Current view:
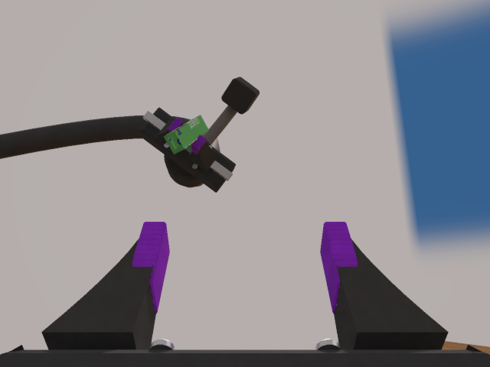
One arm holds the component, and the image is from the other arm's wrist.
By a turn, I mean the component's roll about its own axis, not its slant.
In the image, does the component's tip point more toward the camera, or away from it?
Toward
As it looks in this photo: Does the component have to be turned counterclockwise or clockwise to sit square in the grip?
Counterclockwise
